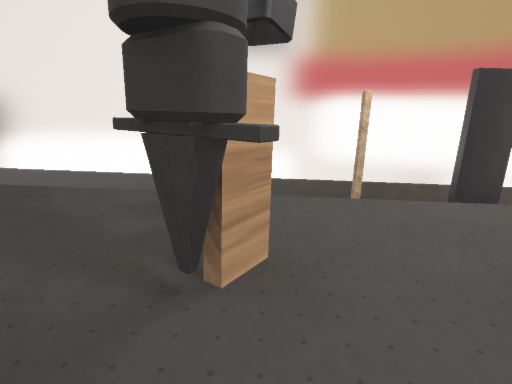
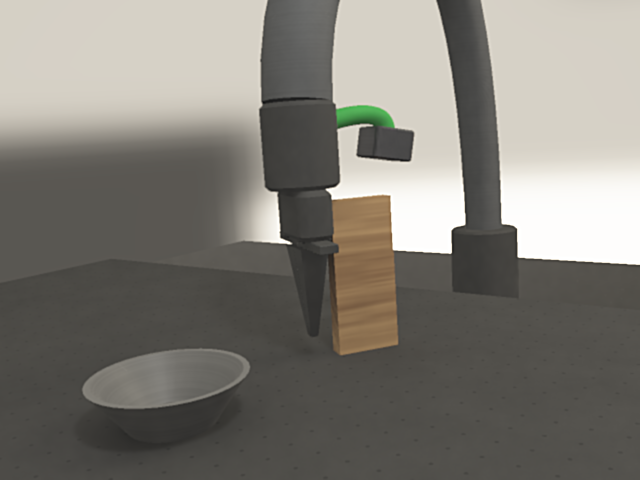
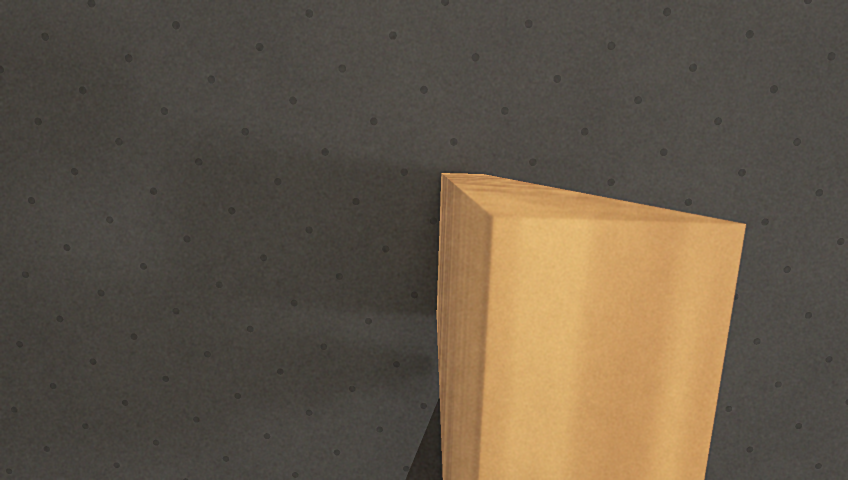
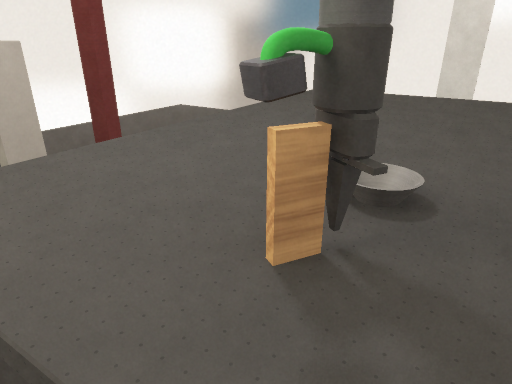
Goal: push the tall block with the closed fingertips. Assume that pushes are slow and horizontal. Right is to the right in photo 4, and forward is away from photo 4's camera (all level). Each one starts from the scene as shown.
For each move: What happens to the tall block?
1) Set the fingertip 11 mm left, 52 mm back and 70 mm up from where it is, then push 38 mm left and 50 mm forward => It starts to tip over.
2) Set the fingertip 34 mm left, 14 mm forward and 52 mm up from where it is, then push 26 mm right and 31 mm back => It starts to tip over.
